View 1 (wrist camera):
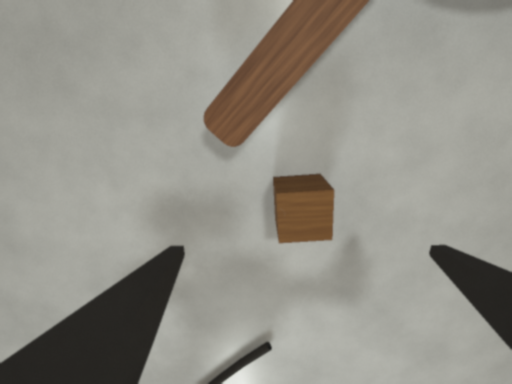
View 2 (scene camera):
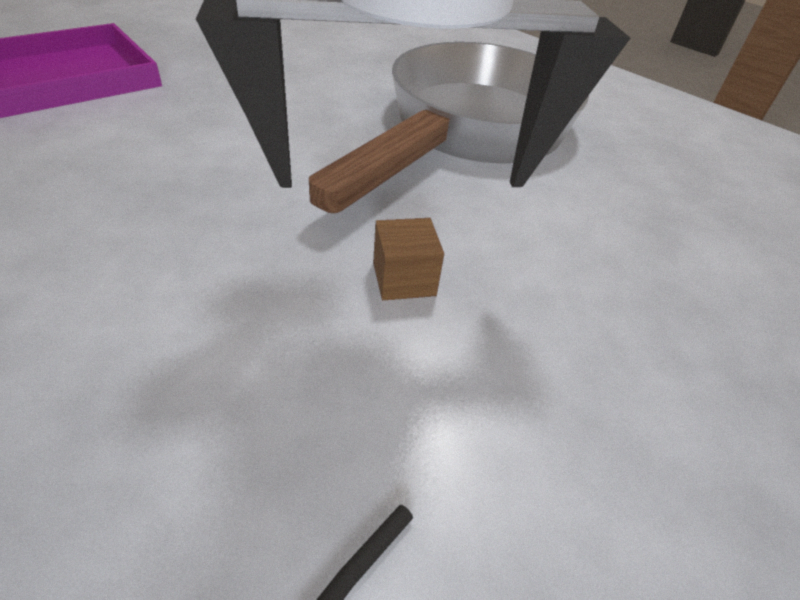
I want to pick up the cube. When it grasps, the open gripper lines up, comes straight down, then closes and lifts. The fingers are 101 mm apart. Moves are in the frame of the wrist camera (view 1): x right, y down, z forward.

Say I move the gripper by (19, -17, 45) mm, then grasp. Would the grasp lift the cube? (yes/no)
yes

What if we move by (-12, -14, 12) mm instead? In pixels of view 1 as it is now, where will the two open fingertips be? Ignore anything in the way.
(165, 213) and (385, 212)

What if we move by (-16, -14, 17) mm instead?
(161, 212) and (371, 212)

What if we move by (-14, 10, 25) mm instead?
(172, 258) and (368, 258)

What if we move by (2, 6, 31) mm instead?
(205, 247) and (393, 247)

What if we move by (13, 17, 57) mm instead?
(230, 256) and (388, 255)
